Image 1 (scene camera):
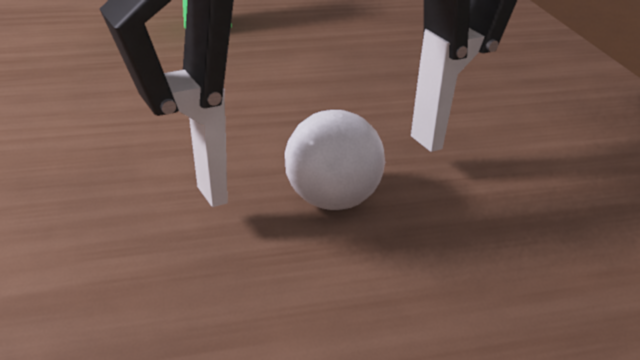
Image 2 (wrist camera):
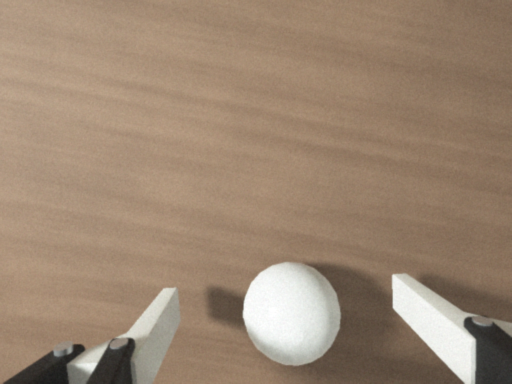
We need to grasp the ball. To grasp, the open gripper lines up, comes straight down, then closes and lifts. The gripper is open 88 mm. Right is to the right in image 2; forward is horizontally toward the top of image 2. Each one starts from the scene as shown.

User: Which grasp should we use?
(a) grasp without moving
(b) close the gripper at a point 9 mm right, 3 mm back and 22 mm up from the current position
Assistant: (a)
